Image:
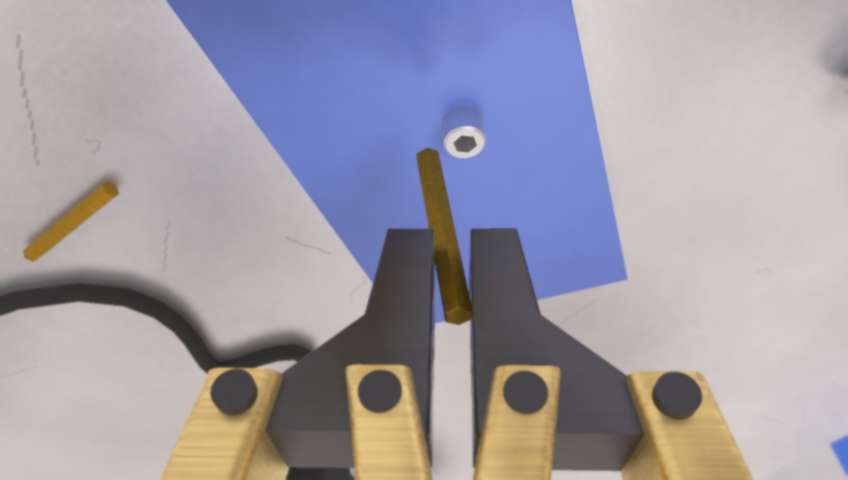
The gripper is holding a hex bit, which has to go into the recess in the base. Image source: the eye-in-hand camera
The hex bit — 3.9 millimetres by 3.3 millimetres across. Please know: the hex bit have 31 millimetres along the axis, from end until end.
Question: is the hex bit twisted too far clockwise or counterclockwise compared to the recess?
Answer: clockwise
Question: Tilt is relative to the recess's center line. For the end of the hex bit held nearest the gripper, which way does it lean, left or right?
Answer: right
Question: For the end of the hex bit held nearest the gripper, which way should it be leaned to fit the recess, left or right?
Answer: left
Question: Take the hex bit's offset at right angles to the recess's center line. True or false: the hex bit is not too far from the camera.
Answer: True
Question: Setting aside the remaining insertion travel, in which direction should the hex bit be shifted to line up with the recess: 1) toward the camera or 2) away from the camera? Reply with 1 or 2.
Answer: 2
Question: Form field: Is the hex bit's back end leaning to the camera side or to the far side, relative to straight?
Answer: The back end leans 3.1° to the camera side.
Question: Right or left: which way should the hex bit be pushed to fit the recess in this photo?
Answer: It should be pushed to the right.
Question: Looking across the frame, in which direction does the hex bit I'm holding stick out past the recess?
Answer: To the left.
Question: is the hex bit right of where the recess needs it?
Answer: no
